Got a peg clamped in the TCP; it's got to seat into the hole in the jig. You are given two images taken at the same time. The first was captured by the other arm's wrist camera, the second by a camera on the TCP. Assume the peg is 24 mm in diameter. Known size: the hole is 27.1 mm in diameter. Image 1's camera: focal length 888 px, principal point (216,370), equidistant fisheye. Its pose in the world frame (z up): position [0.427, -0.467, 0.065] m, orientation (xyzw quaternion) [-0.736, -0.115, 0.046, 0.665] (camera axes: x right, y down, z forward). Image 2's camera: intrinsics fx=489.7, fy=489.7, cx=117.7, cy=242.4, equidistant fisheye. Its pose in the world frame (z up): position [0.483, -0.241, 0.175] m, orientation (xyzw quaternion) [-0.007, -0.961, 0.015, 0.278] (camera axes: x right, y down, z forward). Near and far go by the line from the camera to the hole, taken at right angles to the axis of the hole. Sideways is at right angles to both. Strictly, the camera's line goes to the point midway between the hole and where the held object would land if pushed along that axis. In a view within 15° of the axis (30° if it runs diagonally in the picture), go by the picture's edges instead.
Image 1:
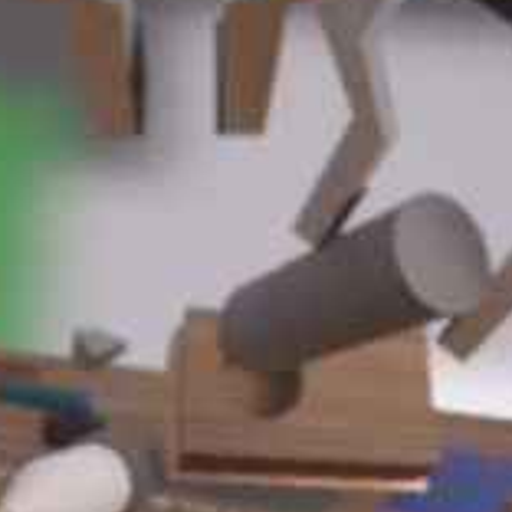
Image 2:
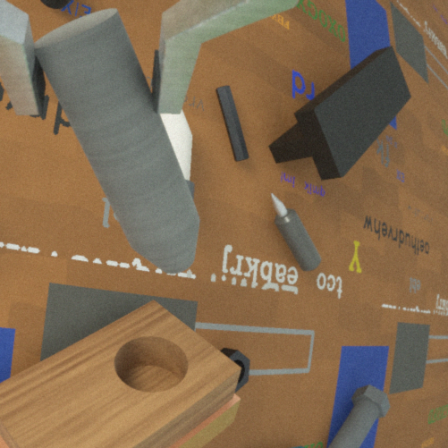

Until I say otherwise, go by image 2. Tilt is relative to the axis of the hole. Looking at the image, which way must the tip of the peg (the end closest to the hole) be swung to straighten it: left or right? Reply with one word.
left
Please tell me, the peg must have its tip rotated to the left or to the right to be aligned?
To the left.
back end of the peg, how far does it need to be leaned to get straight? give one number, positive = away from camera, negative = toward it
+5°
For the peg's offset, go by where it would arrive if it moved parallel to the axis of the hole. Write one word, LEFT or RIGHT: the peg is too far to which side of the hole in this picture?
RIGHT
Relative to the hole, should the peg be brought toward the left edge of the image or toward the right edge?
It should be brought toward the left edge.
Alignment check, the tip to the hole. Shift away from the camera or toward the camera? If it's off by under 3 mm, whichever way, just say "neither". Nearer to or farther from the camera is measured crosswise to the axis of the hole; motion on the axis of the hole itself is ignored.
Toward
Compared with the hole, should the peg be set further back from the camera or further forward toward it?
Further forward
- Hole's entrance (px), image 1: (261,378)
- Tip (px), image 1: (235,339)
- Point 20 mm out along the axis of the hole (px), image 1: (275,350)
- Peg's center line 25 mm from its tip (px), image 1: (284,318)
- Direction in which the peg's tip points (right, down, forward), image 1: [-0.45, 0.17, 0.88]
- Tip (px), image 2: (177,261)
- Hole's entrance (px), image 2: (151,363)
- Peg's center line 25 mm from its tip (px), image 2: (152,202)
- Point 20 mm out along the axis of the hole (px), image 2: (154,324)
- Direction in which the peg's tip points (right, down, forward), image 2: [0.37, 0.74, 0.56]
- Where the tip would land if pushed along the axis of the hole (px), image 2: (170,336)
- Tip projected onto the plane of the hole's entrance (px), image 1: (214,392)
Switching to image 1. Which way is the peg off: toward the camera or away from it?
Toward the camera, 10.7 mm.
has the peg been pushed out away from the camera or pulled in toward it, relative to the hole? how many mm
pulled in toward the camera, 10.7 mm
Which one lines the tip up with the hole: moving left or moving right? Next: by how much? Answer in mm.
11.3 mm right
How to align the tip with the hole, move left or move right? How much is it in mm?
11.3 mm right
